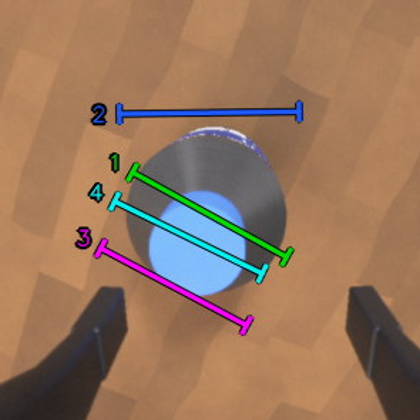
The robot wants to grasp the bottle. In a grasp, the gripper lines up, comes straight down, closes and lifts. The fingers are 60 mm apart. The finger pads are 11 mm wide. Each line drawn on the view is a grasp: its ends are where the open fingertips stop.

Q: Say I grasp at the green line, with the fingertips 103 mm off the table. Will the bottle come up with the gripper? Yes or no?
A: Yes
